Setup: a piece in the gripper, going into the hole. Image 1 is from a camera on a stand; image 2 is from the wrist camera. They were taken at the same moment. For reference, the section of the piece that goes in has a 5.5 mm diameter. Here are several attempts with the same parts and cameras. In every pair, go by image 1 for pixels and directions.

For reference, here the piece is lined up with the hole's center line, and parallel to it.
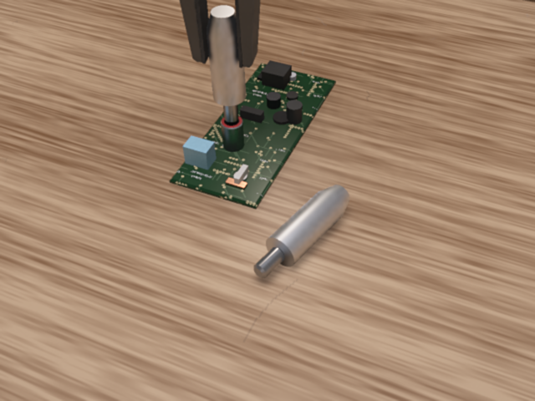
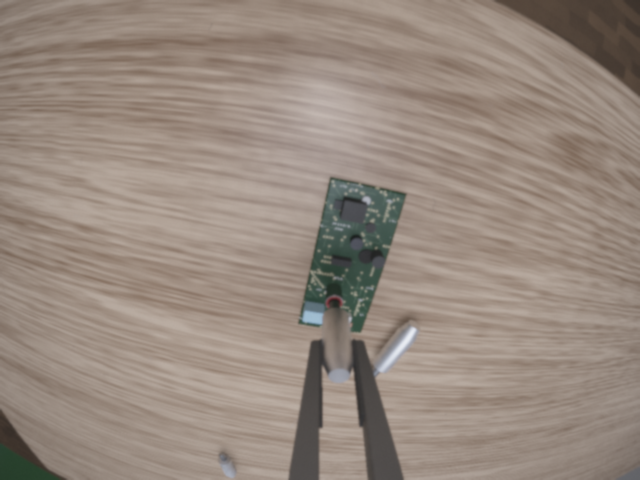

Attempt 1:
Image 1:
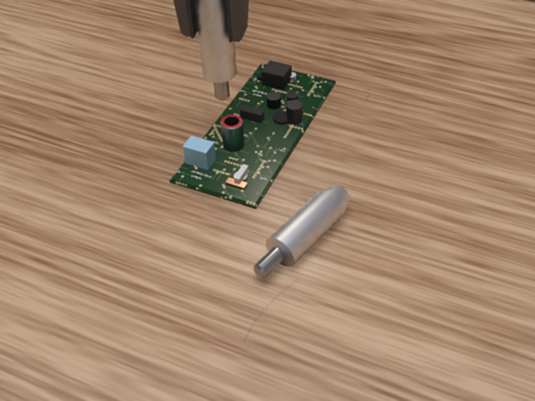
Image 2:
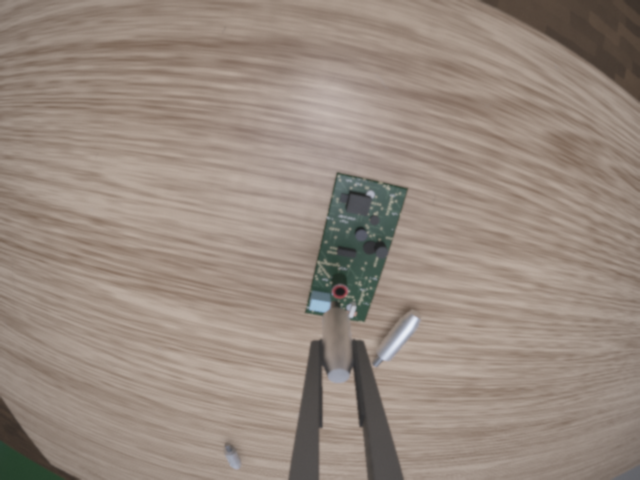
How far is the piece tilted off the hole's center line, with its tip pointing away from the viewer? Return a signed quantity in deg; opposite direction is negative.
0

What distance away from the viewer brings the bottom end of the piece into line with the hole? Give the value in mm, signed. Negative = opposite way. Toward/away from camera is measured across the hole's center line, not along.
-0.9

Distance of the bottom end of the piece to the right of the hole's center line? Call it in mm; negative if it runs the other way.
-2.7
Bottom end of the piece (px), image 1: (222, 97)
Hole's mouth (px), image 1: (231, 121)
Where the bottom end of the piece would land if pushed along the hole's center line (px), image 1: (224, 120)
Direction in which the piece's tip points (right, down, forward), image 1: [0.03, 0.69, 0.72]

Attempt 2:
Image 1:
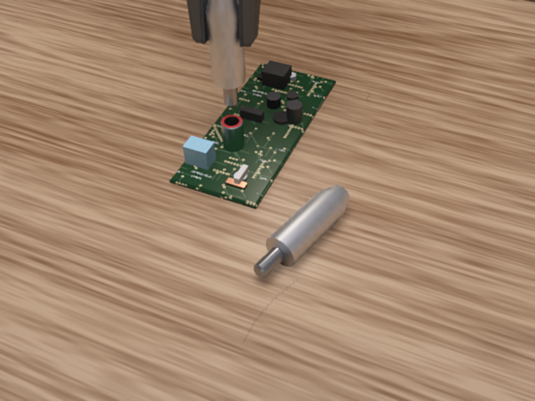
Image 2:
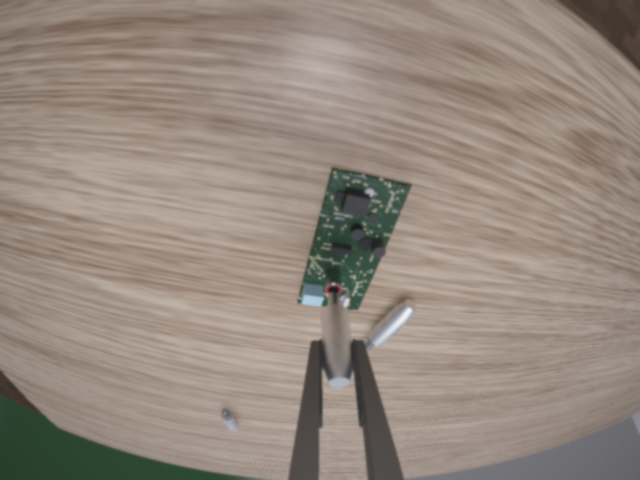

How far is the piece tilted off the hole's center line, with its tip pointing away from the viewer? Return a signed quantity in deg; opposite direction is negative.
0

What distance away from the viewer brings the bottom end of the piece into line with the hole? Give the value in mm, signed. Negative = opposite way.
-3.1

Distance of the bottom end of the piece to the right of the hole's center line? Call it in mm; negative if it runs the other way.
0.4
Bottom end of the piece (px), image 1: (231, 103)
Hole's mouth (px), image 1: (231, 121)
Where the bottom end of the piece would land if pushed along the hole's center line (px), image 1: (232, 116)
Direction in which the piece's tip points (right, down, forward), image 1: [0.03, 0.70, 0.72]

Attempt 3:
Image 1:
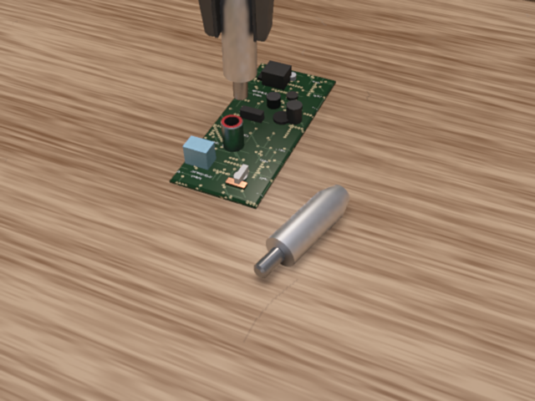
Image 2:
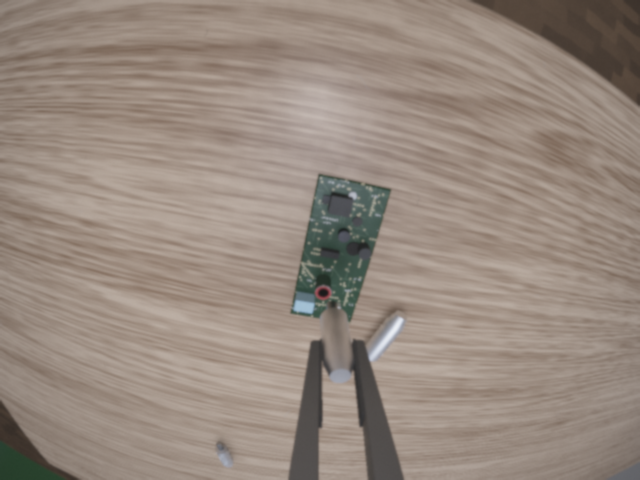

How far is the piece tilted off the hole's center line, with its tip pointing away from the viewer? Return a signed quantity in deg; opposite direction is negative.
1

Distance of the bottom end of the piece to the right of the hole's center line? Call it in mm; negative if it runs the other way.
4.0
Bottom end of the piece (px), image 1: (240, 97)
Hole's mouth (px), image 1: (231, 121)
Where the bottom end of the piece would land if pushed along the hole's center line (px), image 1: (242, 120)
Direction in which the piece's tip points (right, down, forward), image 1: [-0.01, 0.69, 0.72]

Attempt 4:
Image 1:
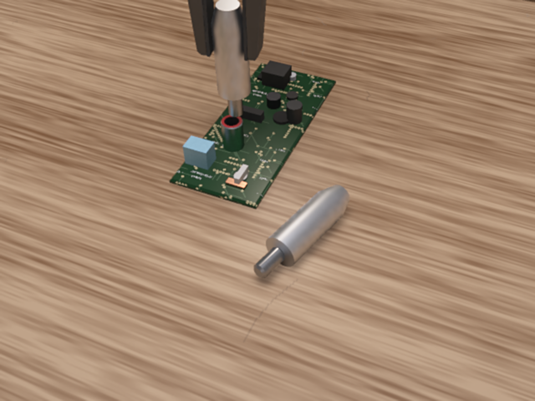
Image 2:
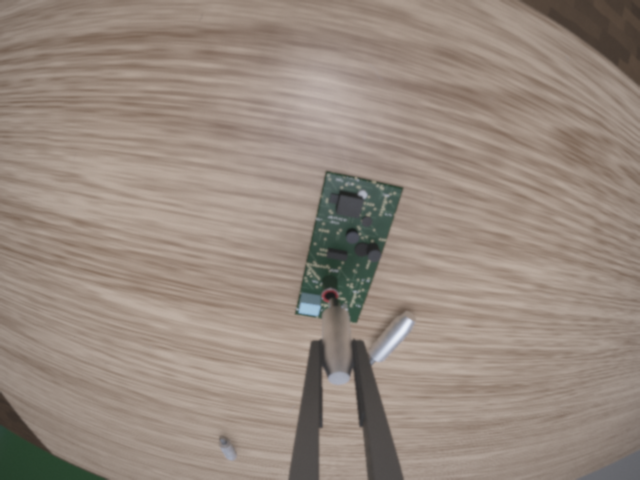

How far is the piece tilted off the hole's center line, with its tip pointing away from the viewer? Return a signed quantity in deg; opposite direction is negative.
0

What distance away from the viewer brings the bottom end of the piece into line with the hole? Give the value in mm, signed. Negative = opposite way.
0.6

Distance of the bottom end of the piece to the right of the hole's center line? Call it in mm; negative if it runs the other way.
1.9
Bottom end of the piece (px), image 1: (236, 113)
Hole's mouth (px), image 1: (231, 121)
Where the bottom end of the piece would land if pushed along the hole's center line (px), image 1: (236, 121)
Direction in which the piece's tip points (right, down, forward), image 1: [0.03, 0.69, 0.72]

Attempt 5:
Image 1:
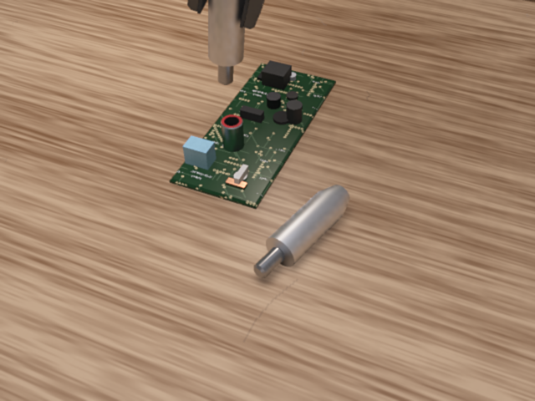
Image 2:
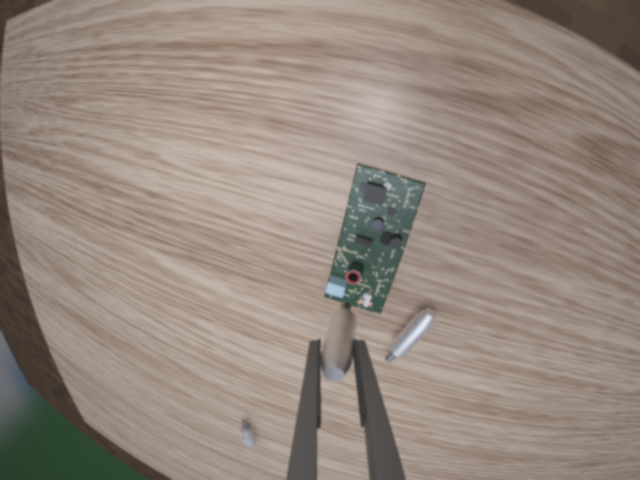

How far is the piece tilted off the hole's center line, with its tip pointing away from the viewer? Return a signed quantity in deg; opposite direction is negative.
2

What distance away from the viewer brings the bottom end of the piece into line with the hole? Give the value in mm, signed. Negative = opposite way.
3.9

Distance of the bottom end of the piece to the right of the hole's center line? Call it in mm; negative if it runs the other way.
-1.1
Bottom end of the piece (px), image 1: (225, 81)
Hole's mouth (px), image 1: (231, 121)
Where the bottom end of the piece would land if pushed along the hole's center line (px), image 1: (229, 128)
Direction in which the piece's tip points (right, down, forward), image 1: [-0.06, 0.68, 0.73]
